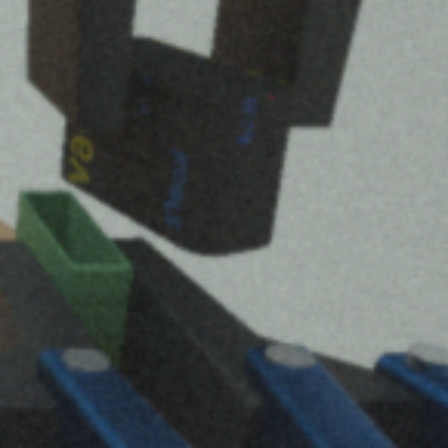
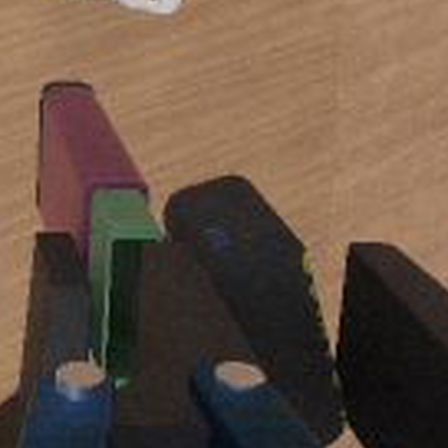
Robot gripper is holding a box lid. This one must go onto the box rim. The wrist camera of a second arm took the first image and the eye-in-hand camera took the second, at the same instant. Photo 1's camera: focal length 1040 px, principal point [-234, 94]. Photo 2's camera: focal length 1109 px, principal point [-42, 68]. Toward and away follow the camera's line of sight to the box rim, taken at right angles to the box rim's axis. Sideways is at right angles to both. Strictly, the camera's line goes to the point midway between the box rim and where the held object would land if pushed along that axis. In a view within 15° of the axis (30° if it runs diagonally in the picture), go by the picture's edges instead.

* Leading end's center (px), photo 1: [157, 206]
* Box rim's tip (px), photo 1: [70, 226]
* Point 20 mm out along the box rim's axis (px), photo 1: [85, 84]
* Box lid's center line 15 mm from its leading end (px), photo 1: [170, 104]
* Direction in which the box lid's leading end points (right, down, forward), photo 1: [0.00, 0.95, 0.30]
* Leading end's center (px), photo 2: [229, 279]
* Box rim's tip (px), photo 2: [131, 310]
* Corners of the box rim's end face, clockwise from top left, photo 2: [109, 228], [164, 228], [152, 389], [100, 389]
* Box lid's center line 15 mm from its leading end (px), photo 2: [260, 328]
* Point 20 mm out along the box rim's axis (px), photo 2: [160, 381]
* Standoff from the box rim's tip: 0.4 mm
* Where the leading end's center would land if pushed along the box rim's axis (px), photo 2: [228, 278]
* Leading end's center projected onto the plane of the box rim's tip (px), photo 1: [157, 209]
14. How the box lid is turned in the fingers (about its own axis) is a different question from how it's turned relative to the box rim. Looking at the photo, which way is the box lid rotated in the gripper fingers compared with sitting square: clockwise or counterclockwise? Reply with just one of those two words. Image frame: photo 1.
counterclockwise
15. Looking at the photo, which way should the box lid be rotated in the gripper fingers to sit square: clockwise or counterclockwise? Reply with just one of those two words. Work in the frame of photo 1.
clockwise
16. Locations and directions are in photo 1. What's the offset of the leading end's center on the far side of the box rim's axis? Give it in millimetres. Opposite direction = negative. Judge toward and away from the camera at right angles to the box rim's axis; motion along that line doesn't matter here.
+10.1
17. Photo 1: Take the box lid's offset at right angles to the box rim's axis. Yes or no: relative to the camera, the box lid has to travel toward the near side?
Yes
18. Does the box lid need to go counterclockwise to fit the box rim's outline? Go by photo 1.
No
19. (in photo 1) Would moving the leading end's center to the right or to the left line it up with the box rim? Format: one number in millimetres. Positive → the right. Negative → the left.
-10.9
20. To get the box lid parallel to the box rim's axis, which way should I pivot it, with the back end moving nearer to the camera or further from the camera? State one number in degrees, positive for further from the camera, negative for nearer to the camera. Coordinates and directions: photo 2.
0
